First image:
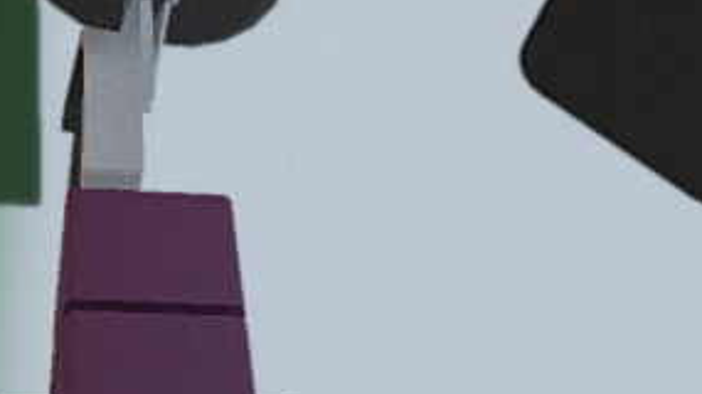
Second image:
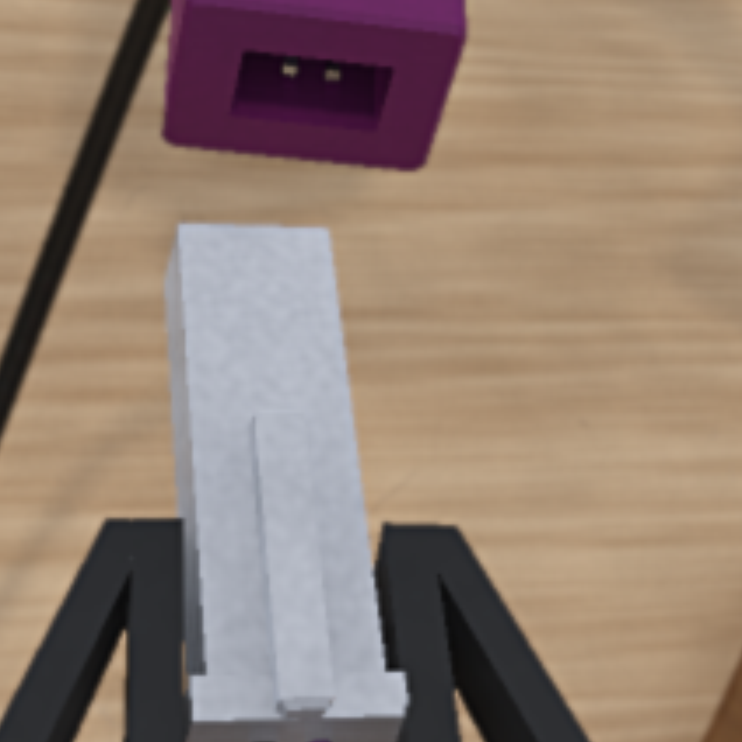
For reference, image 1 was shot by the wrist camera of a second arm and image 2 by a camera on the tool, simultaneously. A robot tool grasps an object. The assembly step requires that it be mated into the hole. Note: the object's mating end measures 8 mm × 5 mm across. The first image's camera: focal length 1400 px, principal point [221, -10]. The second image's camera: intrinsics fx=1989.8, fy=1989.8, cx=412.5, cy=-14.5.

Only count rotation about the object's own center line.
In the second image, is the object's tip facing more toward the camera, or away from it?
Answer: away

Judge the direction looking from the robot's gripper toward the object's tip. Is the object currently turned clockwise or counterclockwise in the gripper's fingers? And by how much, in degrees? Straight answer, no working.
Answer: 4 deg clockwise
